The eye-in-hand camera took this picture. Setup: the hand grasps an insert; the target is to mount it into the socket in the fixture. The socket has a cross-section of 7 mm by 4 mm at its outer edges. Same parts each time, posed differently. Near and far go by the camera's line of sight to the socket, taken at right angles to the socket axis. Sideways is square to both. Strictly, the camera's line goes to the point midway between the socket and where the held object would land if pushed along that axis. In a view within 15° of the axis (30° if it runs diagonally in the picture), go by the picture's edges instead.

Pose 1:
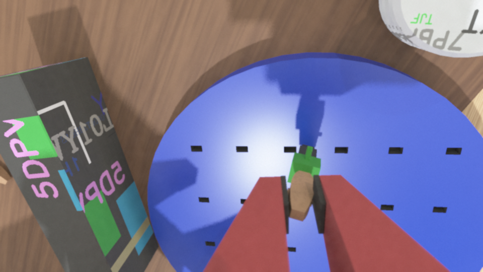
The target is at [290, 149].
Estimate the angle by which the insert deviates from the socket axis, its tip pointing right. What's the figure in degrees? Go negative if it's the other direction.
5
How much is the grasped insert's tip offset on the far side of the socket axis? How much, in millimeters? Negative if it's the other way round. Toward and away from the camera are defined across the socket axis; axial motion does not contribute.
-0.7
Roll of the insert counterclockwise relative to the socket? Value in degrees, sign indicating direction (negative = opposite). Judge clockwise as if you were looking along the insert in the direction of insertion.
-12
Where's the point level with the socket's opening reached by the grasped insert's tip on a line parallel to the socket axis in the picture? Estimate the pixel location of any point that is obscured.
[307, 148]

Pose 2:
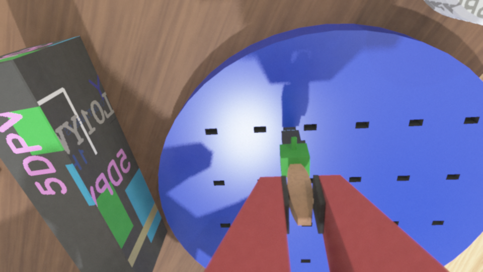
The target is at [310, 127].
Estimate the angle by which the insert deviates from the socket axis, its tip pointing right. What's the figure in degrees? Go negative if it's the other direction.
0
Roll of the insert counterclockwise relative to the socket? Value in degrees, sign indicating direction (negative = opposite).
1
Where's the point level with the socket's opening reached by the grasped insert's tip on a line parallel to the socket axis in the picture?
[289, 128]

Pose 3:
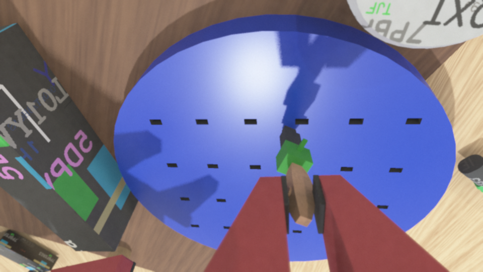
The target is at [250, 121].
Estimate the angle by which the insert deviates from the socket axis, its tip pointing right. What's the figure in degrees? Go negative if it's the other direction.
-3
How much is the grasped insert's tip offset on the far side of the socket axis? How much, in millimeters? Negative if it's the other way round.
3.2
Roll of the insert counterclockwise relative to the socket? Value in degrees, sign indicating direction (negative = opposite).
-27
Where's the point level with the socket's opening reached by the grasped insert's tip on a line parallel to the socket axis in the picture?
[288, 129]

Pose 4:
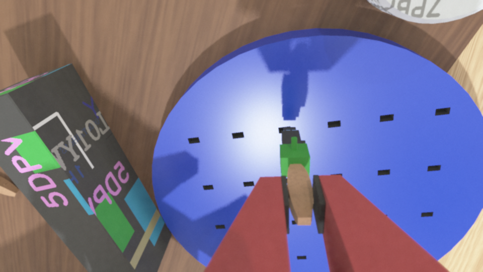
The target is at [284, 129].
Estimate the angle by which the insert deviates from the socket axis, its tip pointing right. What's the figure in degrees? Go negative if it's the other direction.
-2
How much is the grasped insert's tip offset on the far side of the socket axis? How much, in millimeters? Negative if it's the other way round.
-3.6
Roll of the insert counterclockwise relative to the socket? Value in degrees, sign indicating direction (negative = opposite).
-6
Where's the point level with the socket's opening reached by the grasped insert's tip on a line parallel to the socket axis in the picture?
[288, 123]

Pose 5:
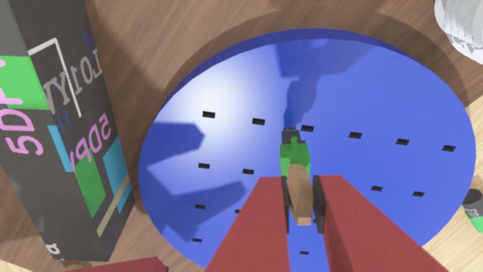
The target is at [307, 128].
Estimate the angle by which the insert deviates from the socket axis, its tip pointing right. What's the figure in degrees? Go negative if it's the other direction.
0
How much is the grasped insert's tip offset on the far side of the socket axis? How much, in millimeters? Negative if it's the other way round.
-3.9
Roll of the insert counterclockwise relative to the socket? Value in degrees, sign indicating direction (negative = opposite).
13
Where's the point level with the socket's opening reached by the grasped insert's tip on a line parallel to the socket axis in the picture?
[288, 127]

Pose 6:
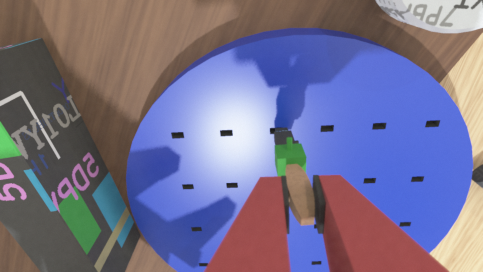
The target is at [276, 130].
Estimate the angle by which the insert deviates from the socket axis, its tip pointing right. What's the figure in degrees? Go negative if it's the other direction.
-3
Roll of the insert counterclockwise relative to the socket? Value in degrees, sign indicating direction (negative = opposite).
1
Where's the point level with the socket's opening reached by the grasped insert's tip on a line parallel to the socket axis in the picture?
[281, 130]

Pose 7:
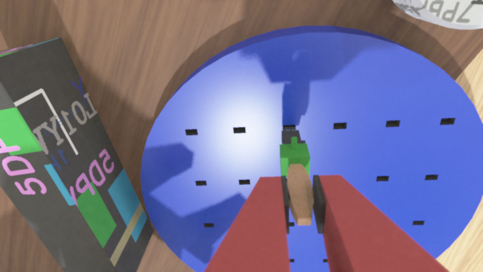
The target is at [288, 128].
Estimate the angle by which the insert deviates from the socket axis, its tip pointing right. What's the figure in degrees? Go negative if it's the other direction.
0
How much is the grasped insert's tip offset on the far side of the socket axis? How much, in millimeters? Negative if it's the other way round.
0.0
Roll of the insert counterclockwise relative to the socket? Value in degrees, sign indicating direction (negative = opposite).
0
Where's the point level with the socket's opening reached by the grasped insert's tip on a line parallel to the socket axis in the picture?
[288, 128]

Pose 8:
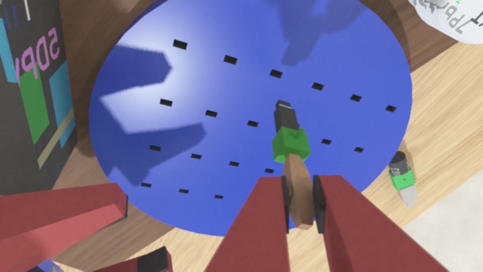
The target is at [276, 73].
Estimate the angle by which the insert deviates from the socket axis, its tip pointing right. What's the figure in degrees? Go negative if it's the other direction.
7
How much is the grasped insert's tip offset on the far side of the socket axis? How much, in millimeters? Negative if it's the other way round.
3.9
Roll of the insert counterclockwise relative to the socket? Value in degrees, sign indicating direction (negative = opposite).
-1
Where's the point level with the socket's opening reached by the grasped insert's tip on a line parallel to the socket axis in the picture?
[274, 81]
